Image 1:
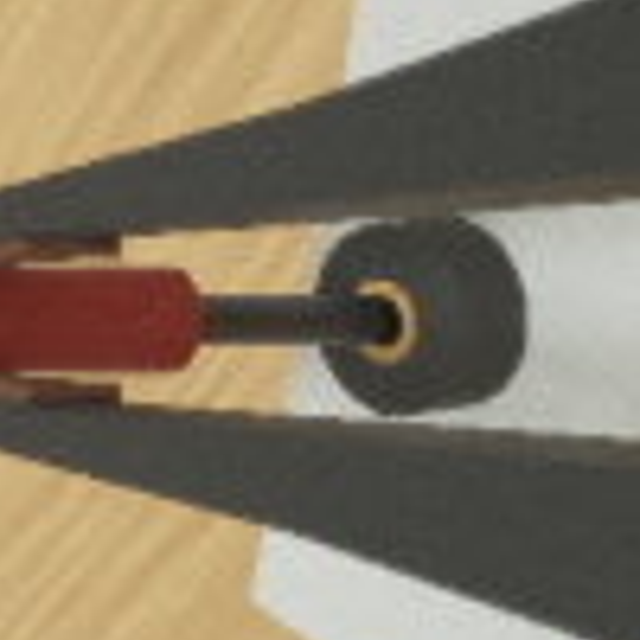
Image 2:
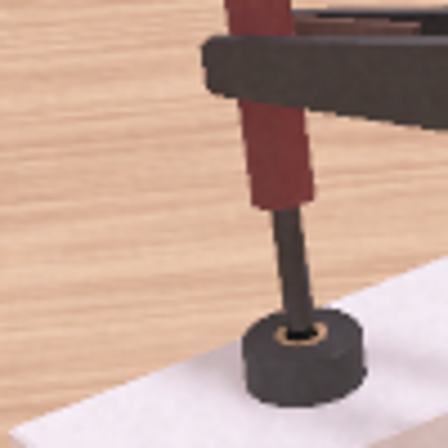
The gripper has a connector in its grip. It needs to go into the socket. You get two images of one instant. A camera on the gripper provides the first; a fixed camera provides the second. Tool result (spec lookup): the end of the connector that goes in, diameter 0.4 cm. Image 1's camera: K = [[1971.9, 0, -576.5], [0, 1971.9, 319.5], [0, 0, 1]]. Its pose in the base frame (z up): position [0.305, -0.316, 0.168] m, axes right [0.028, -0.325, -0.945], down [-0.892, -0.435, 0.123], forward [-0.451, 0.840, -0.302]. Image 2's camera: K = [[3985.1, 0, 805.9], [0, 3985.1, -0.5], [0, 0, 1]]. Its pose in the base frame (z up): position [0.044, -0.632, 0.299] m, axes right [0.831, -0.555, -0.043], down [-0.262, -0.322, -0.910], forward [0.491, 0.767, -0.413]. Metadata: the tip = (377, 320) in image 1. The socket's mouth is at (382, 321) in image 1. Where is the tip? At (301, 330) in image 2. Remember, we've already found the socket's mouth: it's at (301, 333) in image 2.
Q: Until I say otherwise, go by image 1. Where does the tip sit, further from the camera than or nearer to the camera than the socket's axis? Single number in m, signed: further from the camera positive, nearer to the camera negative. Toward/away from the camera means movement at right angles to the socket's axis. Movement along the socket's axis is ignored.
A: 0.000
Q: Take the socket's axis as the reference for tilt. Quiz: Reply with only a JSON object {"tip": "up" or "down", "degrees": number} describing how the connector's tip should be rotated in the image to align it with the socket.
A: {"tip": "up", "degrees": 8}
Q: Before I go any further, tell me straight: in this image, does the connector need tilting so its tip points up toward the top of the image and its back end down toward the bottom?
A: Yes
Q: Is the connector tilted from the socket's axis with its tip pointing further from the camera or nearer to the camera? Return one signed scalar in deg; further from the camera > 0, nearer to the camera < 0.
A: -7
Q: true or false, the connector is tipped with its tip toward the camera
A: true
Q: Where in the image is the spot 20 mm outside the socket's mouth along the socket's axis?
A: (176, 353)
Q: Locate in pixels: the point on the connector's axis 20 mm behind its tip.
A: (149, 320)
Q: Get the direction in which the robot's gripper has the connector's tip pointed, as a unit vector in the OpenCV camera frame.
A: [0.98, 0.00, 0.18]
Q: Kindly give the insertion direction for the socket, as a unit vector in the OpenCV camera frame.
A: [0.95, -0.12, 0.30]
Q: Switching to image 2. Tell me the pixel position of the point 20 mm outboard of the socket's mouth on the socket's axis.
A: (286, 198)
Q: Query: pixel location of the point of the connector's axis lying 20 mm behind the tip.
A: (281, 185)
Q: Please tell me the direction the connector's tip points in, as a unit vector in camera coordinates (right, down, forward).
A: [0.10, 0.96, 0.25]
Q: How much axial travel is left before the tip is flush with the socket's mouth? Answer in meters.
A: 0.000 m
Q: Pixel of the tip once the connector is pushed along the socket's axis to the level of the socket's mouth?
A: (301, 333)
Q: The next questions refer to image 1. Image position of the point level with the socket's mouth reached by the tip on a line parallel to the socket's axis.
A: (381, 319)
